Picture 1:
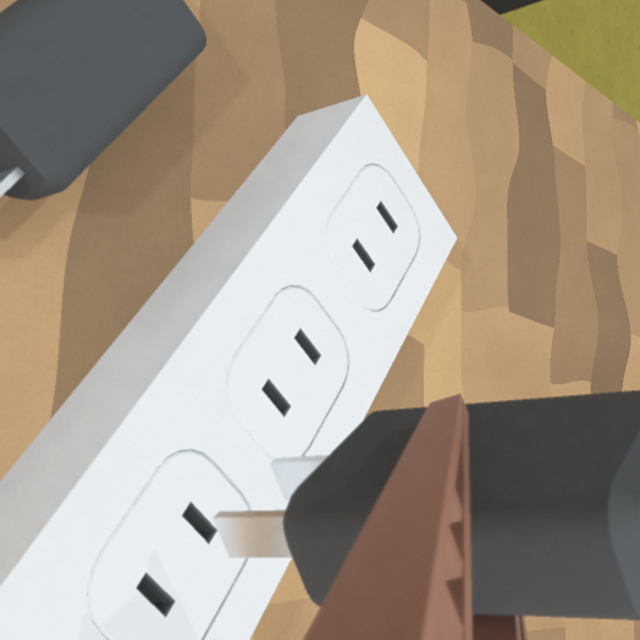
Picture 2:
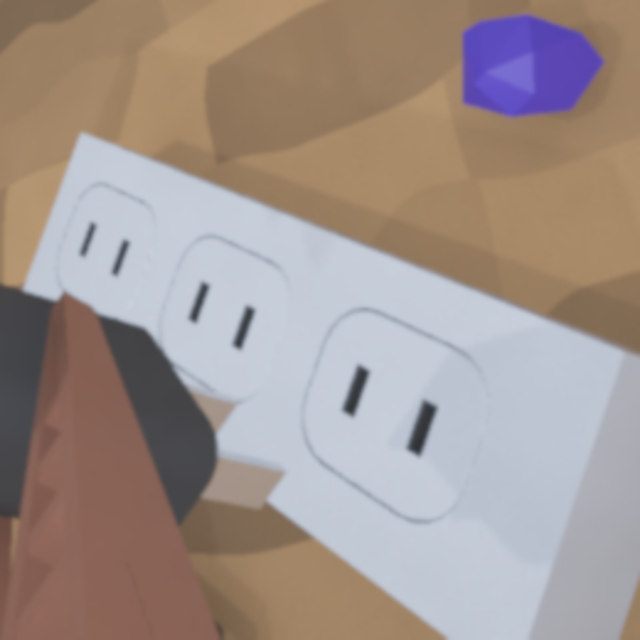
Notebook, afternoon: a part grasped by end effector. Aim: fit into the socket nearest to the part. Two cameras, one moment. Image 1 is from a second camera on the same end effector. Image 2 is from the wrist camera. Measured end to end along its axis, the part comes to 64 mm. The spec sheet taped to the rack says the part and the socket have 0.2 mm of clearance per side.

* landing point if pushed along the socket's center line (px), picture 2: [359, 471]
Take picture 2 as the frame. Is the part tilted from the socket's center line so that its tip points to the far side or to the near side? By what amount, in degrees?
far side, 1 deg
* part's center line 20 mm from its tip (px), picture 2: [137, 424]
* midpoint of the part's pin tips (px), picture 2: [247, 451]
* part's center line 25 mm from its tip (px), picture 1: [393, 502]
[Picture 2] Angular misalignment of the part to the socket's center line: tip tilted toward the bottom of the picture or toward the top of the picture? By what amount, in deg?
down, 2 deg
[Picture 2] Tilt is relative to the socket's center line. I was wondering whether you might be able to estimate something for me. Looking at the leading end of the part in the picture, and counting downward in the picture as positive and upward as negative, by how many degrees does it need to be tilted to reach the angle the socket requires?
-2°
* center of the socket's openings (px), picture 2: [387, 408]
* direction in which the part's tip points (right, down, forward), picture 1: [-0.86, 0.18, 0.48]
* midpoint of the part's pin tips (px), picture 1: [251, 505]
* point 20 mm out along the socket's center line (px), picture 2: [294, 387]
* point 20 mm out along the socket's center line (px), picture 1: [271, 555]
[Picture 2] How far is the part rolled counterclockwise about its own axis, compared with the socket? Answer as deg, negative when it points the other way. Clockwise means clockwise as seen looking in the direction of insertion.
-18
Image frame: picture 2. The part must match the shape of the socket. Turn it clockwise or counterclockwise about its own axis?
counterclockwise
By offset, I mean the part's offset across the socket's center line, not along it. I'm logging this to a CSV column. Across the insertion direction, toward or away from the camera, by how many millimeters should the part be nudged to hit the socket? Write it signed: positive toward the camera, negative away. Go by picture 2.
4
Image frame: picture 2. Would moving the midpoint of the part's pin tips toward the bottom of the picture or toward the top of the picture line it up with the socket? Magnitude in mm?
up, 9 mm
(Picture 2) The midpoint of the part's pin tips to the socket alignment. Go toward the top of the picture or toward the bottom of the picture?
up
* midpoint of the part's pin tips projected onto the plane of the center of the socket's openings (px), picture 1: [143, 511]
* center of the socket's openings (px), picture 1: [178, 557]
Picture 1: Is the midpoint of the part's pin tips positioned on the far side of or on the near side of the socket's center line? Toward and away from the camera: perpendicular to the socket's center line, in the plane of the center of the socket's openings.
near side
